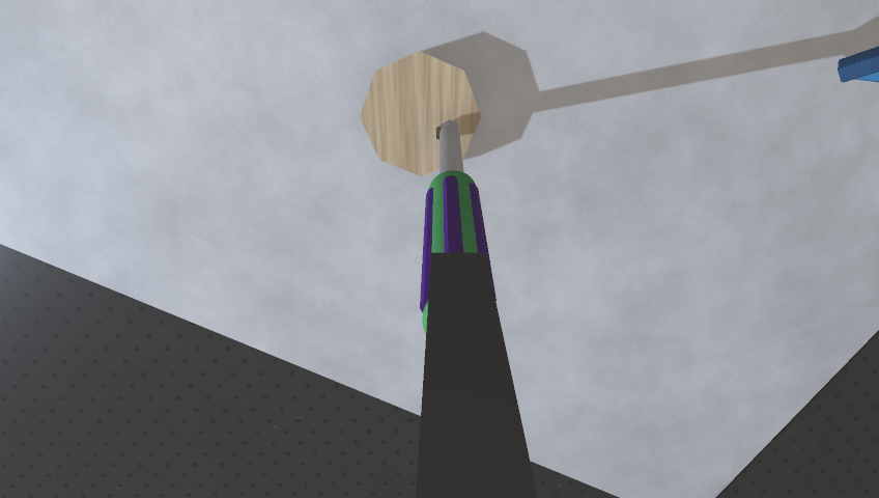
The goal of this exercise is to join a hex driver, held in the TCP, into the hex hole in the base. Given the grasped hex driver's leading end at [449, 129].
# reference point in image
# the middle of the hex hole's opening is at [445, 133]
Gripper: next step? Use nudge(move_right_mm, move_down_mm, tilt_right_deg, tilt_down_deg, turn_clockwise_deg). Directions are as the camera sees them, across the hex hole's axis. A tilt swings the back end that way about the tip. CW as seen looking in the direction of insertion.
nudge(-2.1, 2.3, 1, -10, 0)
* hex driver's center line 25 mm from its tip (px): [450, 145]
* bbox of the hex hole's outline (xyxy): [436, 123, 453, 142]
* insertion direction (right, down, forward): [-0.01, -0.37, 0.93]
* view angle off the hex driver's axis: 17.6°
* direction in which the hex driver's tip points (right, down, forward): [0.00, -0.52, 0.85]
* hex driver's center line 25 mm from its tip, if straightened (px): [450, 136]
